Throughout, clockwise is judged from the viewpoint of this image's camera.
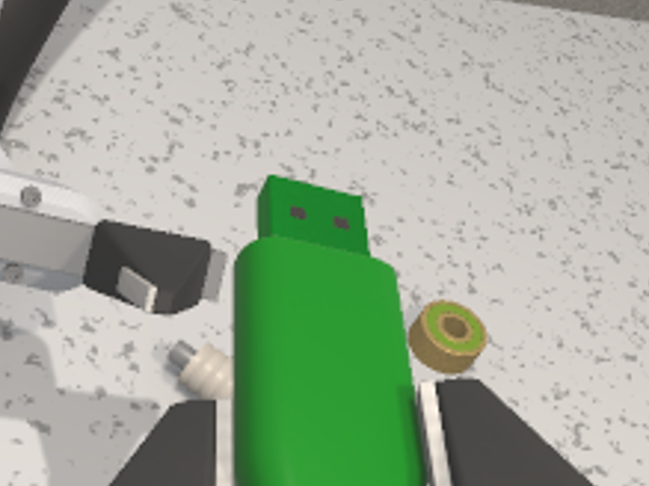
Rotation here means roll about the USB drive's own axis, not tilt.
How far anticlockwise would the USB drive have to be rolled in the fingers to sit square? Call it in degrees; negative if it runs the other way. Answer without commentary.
25
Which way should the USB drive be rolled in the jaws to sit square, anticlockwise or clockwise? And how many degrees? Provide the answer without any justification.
25 deg anticlockwise
